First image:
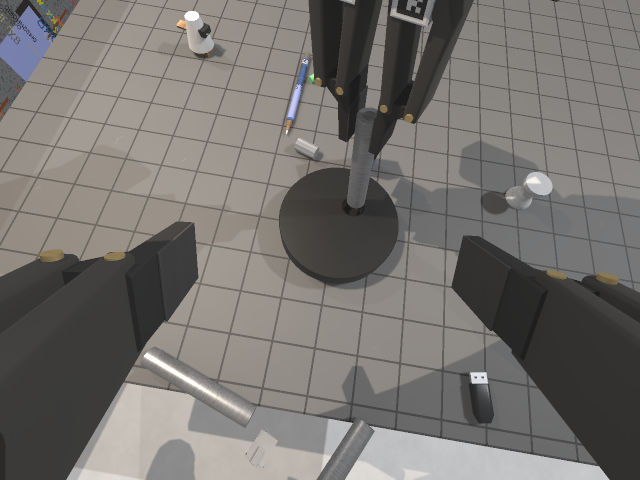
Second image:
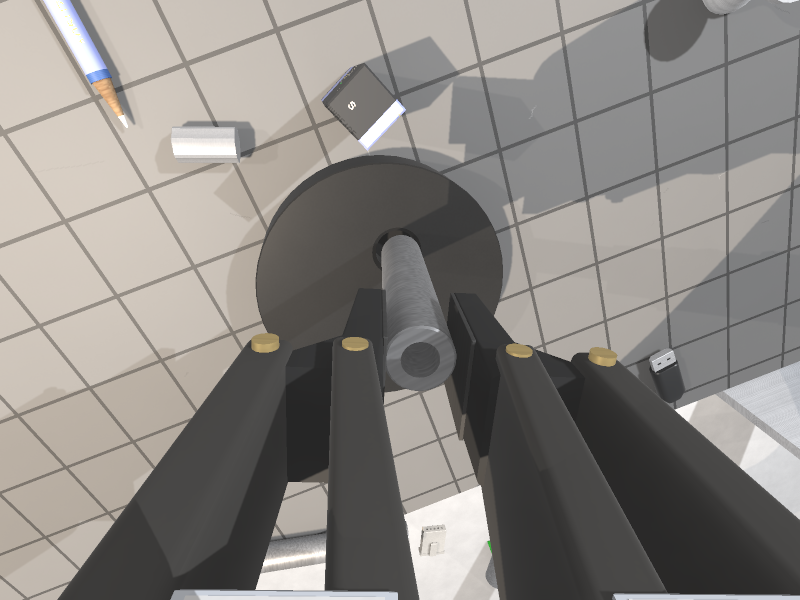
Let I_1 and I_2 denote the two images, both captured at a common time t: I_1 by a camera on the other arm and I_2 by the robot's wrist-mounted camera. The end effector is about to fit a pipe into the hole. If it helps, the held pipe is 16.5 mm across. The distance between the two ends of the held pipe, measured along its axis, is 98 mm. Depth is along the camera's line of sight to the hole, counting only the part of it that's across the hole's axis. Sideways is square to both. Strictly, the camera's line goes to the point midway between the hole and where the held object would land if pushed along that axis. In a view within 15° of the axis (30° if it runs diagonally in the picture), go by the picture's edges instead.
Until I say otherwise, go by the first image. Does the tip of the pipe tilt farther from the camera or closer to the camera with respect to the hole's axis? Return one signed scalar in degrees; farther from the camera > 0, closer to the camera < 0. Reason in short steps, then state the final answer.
Tip at (355, 200)
50 mm back along its center line: (361, 164)
If it were straight, that would be at (366, 172)
The difference has a component of 5.8 px farther from the camera
At about 1.09 px/mm, that's 5.8 / 1.09 = 5.3 mm
Its rear end leans asin(5.3 / 50) = 6° that way, so its tip points closer to the camera
So: -6

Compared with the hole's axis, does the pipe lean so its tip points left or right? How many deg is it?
6 degrees right

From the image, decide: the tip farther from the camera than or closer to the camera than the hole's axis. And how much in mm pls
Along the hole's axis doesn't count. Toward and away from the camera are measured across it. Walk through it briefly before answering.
The first image: tip at (355, 200), hole at (353, 206)
The second image: tip at (401, 254), hole at (396, 251)
Let g be the gap along the axis, d the offset away from the first image's camera, and s the offset to the right in the first image
s ≈ 0.5 mm
In the first image it looks 5.9 mm out along the axis: 0.45 g + 0.89 d = 5.9
In the second image it looks 1.8 mm out along the axis: 0.36 g - 0.89 d + 0.28 s = 1.8
Solving: g = 9.3 mm, d = 1.9 mm
So: 1.9 mm farther
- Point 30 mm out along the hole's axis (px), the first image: (358, 191)
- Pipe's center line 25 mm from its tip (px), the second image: (404, 270)
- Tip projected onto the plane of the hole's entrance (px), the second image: (397, 247)
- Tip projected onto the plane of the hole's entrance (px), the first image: (354, 205)

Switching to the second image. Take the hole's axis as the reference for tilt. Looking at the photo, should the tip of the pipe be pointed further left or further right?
It should be pointed further left.

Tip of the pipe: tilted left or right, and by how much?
Right by 4°

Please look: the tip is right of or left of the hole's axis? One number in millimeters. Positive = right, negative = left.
1.1

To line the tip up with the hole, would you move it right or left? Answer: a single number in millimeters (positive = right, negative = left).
-1.1
